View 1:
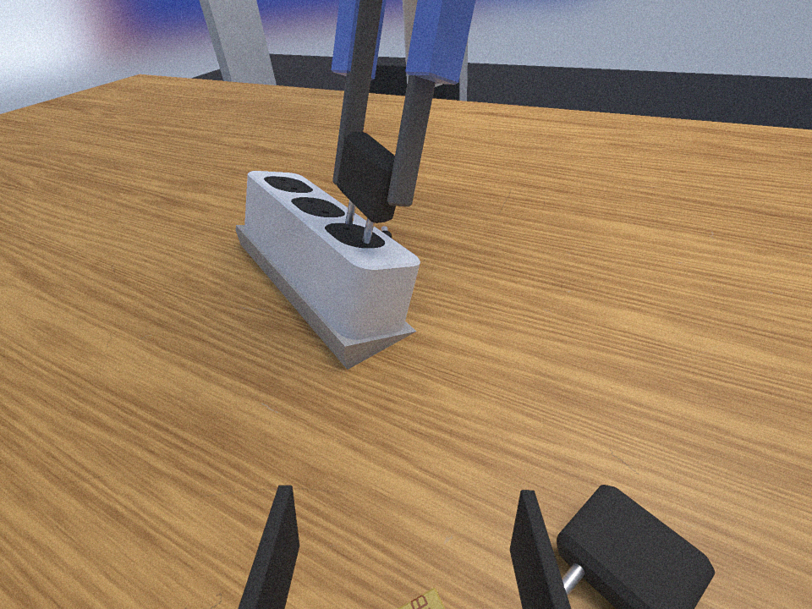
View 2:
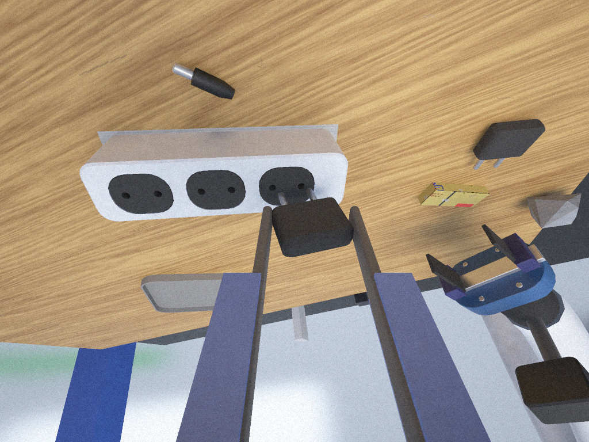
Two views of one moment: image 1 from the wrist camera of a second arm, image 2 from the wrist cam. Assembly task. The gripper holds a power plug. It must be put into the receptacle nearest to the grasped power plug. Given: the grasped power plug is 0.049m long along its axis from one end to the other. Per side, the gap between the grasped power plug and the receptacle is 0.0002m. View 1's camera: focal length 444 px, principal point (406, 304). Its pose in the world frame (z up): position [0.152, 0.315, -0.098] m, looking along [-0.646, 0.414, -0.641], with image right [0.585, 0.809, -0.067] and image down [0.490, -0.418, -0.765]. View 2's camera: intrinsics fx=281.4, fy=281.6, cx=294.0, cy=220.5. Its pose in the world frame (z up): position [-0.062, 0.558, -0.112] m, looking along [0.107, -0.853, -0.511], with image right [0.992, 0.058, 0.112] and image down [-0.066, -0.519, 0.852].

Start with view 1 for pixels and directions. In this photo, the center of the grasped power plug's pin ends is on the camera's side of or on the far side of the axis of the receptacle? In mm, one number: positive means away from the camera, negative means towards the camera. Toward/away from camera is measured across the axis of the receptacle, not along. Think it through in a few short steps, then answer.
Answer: View 1: leading end at (357, 232), receptacle at (355, 234)
View 2: leading end at (294, 192), receptacle at (287, 187)
Let g be the gap along the axis, d the offset away from view 1's camera, and s the offset to the right in view 1
s ≈ 0.9 mm
In view 1 it looks 1.4 mm out along the axis: 0.94 g + 0.34 d = 1.4
In view 2 it looks 4.3 mm out along the axis: 0.53 g - 0.59 d - 0.61 s = 4.3
Solving: g = 3.4 mm, d = -5.2 mm
Answer: -5.2
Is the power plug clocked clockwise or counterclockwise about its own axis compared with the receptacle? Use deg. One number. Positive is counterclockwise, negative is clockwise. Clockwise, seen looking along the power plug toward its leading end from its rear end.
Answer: 1
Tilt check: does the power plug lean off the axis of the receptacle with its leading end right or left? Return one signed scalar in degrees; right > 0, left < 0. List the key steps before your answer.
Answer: Leading end at (357, 232)
30 mm back along its center line: (368, 182)
If it were straight, that would be at (366, 178)
The difference has a component of 1.8 px right
At about 1.96 px/mm, that's 1.8 / 1.96 = 0.9 mm
Its rear end leans asin(0.9 / 30) = 2° that way, so its leading end points left
Answer: -2
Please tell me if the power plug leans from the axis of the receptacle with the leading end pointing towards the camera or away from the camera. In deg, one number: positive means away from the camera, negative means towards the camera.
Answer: 10
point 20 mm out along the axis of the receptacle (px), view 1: (361, 200)
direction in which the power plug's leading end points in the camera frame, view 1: [-0.25, 0.76, 0.60]
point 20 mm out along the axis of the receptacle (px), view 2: (290, 204)
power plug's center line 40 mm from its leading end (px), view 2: (315, 234)
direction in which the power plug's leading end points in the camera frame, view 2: [-0.28, -0.66, 0.70]
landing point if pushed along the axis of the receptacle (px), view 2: (294, 189)
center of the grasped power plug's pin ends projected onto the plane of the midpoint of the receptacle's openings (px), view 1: (356, 238)
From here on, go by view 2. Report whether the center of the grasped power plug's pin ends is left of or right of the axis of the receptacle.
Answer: right
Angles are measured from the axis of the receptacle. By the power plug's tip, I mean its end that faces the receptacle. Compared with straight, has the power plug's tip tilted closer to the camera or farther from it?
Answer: Closer to the camera.
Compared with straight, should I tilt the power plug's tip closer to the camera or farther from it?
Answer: Farther from the camera.
